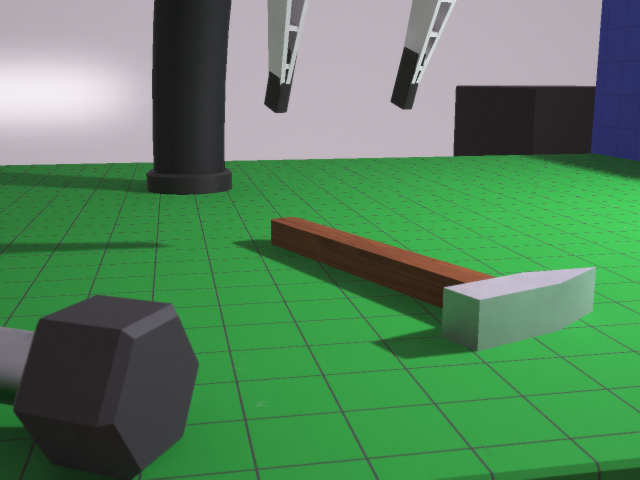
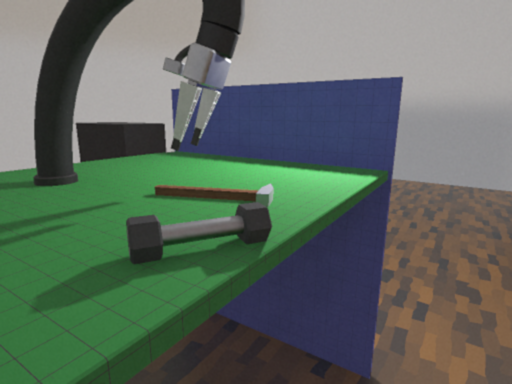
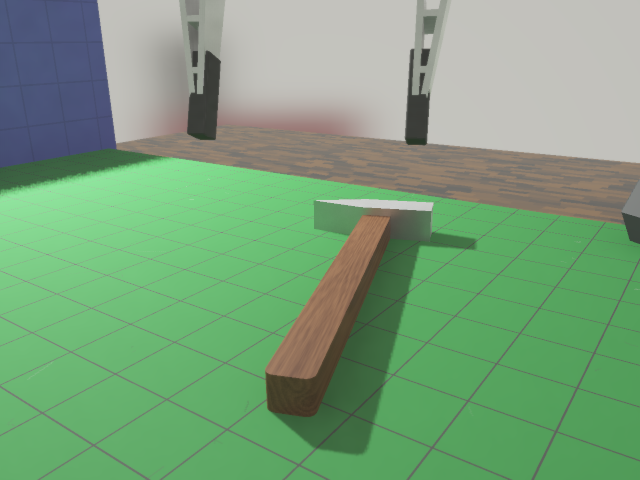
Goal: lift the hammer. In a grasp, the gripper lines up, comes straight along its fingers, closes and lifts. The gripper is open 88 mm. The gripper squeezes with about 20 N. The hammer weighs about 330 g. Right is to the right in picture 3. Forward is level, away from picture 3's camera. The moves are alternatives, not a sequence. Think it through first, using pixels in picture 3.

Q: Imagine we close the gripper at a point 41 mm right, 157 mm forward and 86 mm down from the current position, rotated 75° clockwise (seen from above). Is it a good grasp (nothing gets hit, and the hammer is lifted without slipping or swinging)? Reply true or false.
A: Open fingertips: (361, 204) and (375, 239)
Their height above the table: 11 mm
Way in: a finger hits the hammer at (384, 230).
Answer: false

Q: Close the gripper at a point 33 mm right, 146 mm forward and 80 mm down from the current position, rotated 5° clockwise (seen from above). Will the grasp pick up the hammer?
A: Open fingertips: (300, 212) and (418, 221)
Their height above the table: 17 mm
Way in: a finger hits the hammer at (422, 209).
Answer: No.
